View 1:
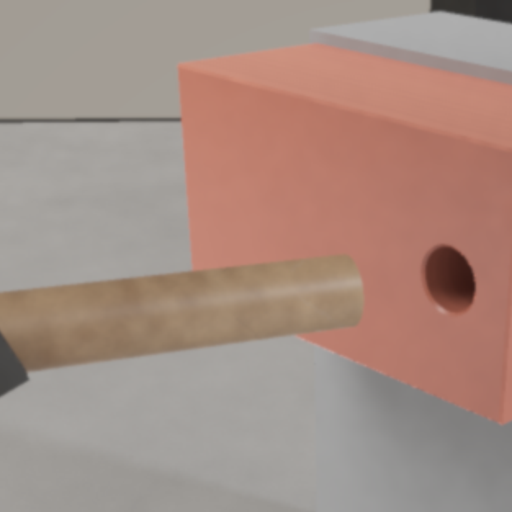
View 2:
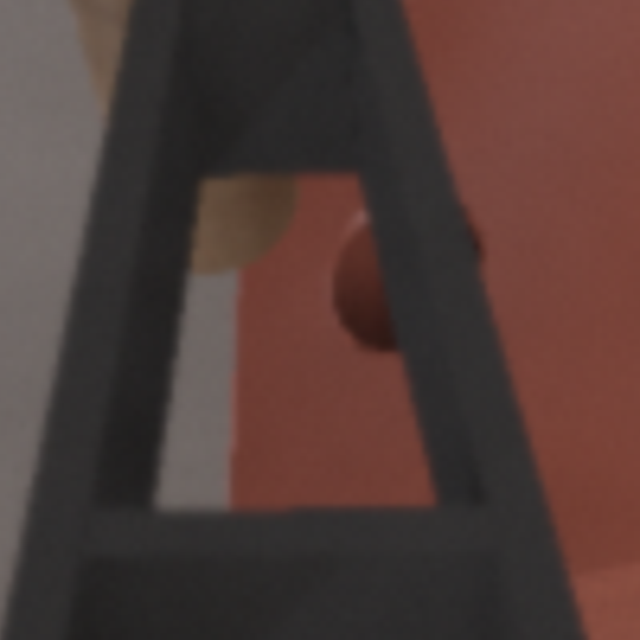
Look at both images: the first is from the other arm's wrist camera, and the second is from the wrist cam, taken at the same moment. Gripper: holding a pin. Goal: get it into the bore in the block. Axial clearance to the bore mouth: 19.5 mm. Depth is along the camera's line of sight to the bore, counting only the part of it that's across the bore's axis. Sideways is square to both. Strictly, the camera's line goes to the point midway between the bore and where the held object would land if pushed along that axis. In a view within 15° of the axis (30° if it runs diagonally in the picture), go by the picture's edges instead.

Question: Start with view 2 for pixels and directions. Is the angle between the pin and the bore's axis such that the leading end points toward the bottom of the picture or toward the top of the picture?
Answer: Down

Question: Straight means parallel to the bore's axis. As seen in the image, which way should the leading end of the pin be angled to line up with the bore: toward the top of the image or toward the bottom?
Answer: top

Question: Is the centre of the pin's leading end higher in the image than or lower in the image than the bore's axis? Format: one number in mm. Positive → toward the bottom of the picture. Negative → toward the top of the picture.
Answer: +3.8

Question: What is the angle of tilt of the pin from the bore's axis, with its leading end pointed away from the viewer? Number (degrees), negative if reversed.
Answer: +15
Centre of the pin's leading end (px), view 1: (348, 290)
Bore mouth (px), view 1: (448, 280)
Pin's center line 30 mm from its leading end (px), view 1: (85, 323)
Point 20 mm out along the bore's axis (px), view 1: (336, 321)
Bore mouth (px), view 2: (403, 271)
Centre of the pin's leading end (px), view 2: (213, 194)
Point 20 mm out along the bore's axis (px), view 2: (237, 107)
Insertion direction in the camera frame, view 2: [0.36, 0.57, 0.73]
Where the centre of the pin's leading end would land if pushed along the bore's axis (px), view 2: (378, 348)
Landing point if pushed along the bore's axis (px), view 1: (457, 252)

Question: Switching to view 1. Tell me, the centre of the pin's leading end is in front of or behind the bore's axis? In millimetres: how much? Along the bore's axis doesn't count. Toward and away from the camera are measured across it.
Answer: In front, 3.2 mm

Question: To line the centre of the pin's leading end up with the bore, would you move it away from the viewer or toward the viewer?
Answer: Away
